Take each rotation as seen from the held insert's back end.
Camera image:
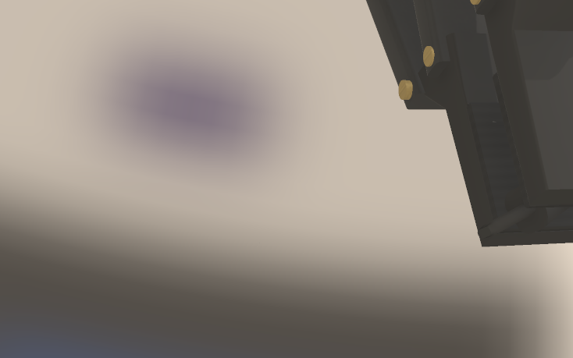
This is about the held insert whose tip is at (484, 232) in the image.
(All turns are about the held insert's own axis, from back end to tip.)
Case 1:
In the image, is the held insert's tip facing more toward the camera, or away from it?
Toward

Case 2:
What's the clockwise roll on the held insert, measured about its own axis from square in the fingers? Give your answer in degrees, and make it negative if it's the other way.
-10
